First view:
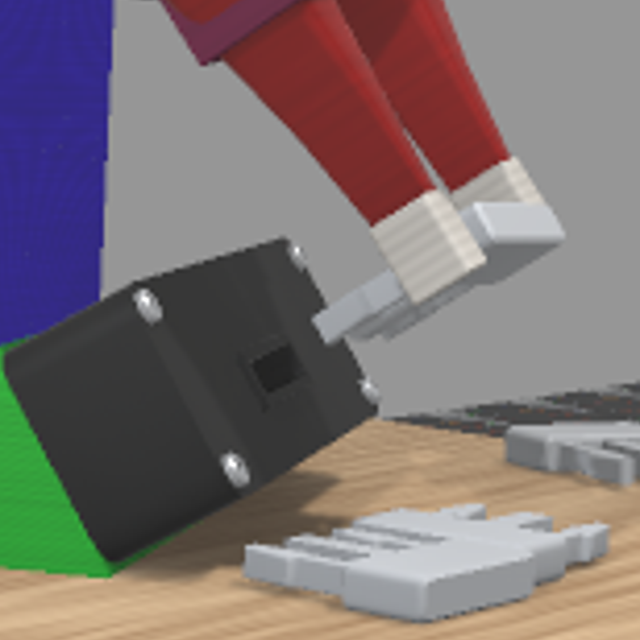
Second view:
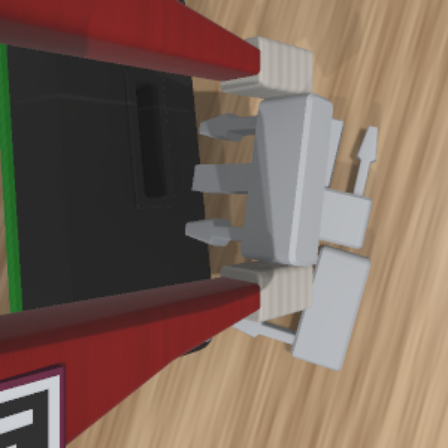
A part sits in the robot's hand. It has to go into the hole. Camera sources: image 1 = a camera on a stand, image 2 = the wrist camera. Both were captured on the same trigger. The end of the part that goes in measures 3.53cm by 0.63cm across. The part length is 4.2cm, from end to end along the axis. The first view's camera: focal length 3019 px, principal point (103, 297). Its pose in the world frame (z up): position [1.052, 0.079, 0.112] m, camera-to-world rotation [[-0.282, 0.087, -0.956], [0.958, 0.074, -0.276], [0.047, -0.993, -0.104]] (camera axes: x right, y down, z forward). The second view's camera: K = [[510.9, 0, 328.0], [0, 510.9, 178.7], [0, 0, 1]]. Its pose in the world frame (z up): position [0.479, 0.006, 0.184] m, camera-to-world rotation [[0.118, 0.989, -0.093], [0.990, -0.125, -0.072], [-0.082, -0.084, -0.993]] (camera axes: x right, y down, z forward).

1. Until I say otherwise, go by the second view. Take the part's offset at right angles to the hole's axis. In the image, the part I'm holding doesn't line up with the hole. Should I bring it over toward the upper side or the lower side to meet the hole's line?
upper

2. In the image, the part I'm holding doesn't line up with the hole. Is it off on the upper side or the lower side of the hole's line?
lower

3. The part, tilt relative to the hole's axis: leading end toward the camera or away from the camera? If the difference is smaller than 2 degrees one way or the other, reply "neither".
away

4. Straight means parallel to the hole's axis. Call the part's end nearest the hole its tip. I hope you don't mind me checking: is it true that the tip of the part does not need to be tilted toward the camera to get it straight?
No

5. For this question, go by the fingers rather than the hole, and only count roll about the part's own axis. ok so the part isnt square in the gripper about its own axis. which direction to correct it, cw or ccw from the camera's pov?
ccw

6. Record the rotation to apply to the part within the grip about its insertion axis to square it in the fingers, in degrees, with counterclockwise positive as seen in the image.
+9°

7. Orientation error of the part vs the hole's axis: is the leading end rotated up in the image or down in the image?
up

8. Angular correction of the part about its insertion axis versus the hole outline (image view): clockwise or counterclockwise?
counterclockwise

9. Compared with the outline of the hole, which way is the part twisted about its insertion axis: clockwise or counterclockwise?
It's twisted clockwise.
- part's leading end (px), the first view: (352, 328)
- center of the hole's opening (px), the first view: (278, 367)
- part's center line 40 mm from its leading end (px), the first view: (514, 226)
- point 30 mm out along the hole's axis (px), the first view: (403, 301)
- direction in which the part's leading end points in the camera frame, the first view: [-0.75, 0.50, 0.42]
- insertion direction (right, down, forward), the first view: [-0.84, 0.46, 0.29]
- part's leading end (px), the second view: (202, 179)
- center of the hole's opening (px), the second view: (151, 138)
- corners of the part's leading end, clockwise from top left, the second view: (200, 121), (218, 126), (203, 236), (184, 234)
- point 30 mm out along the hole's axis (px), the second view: (216, 116)
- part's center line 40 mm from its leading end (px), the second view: (307, 179)
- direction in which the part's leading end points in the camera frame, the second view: [-0.76, 0.00, 0.65]
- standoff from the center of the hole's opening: 0.0214 m
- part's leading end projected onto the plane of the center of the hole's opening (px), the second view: (156, 189)
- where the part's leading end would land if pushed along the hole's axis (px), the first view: (261, 377)

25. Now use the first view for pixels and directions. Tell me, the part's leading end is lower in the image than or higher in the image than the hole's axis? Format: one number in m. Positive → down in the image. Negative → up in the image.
0.0000
